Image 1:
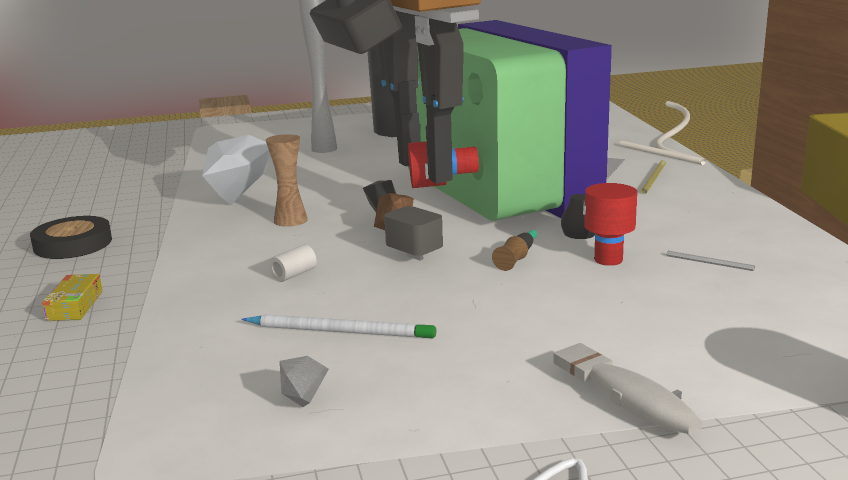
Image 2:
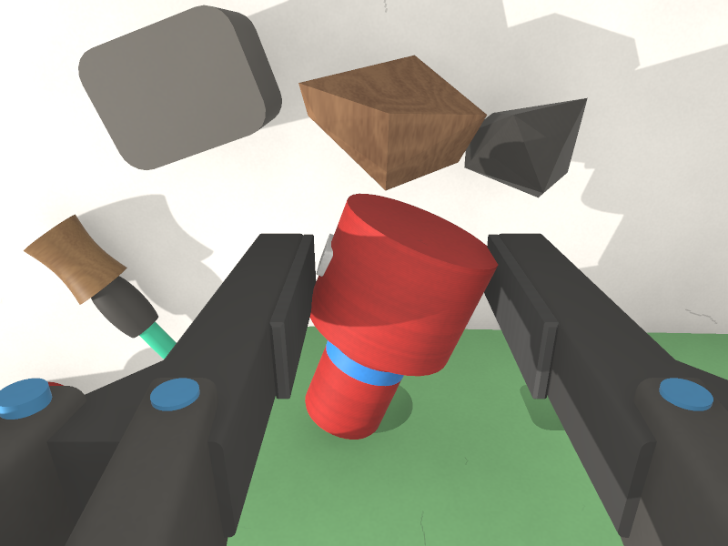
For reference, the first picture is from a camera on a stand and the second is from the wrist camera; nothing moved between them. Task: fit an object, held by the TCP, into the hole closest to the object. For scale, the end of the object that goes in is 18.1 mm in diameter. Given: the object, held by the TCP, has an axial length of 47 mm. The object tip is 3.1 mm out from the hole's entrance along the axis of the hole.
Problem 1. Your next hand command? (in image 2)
Tilt the object's back end 20.2 degrees left, pivoting on its tip. Shift the object 6.8 mm right and 6.6 mm farther from the camera. Then push it straight in.
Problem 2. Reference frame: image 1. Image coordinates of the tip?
[476, 159]
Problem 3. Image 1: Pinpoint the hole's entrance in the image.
[476, 165]
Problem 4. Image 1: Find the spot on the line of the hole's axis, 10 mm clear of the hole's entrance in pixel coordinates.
[463, 167]
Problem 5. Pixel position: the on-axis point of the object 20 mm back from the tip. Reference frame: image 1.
[448, 162]
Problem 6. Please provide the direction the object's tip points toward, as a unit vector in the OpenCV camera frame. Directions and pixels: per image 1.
[0.99, -0.10, 0.06]
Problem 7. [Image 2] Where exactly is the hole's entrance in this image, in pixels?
[370, 403]
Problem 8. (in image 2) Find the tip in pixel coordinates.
[341, 411]
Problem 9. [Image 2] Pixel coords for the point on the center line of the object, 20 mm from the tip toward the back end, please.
[373, 340]
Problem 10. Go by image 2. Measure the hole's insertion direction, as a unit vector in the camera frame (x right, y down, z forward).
[-0.02, 0.91, 0.42]
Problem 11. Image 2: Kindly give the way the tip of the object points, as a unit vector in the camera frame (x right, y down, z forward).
[-0.36, 0.86, 0.36]
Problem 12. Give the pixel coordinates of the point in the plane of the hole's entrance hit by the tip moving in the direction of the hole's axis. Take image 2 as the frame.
[341, 421]
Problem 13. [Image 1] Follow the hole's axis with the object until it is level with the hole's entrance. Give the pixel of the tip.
[480, 158]
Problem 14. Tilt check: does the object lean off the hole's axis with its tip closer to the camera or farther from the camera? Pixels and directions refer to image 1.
Closer
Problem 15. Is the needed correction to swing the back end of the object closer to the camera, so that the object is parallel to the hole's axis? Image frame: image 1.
Yes
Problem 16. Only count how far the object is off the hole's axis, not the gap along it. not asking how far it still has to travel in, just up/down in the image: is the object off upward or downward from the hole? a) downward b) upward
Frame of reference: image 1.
b
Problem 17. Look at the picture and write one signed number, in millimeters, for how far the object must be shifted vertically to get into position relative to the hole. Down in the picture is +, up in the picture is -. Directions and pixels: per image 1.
+4.3 mm
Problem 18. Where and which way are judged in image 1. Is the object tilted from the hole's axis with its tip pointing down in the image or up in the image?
Down
